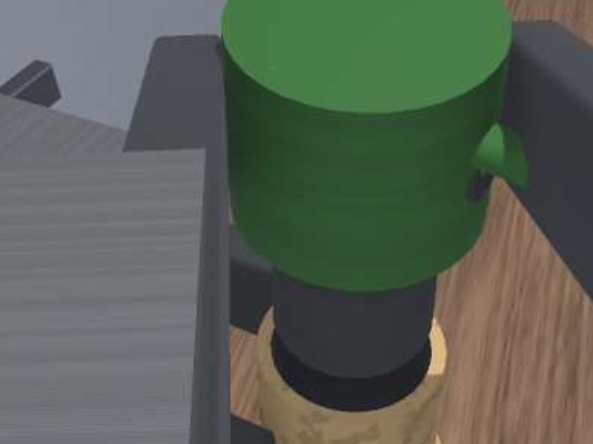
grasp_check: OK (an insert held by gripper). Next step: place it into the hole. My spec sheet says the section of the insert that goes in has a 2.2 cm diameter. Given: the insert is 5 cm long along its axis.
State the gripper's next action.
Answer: It's lined up and straight, so guide it straight in.
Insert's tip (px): (351, 317)
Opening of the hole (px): (350, 345)
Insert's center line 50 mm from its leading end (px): (364, 23)
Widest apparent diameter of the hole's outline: 161 px
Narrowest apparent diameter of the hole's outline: 125 px
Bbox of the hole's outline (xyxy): [270, 285, 431, 412]
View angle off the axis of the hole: 39°
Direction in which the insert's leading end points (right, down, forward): [0.04, 0.76, 0.65]
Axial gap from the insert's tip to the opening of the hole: 6.2 mm
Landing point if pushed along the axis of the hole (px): (350, 345)
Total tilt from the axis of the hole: 0°
